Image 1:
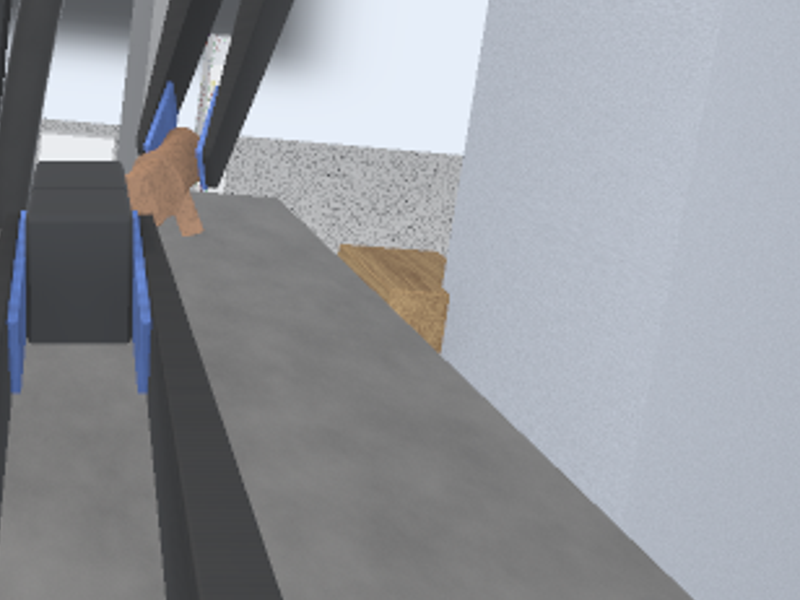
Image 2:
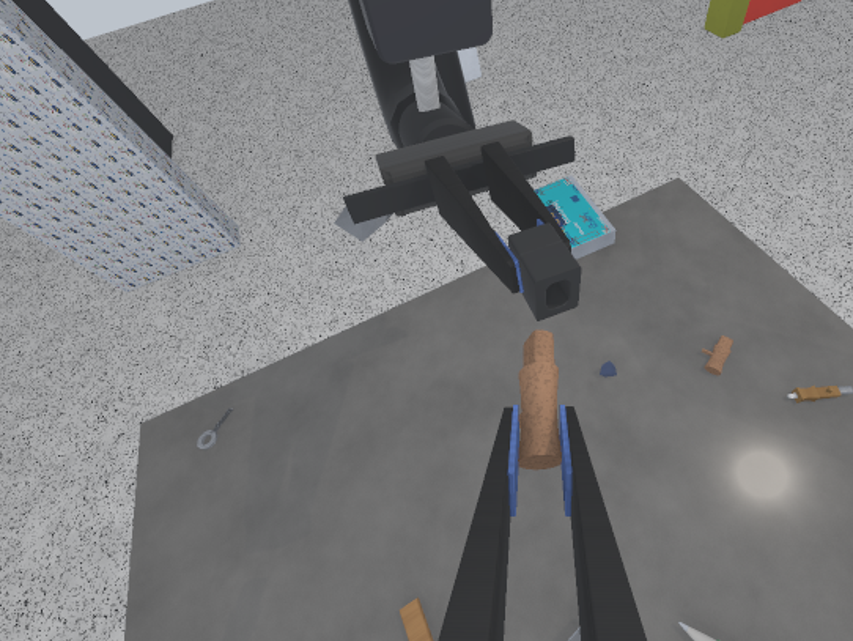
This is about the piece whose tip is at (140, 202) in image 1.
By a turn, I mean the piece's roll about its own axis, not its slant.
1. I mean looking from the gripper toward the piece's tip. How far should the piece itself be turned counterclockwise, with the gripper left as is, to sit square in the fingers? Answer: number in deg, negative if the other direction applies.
23
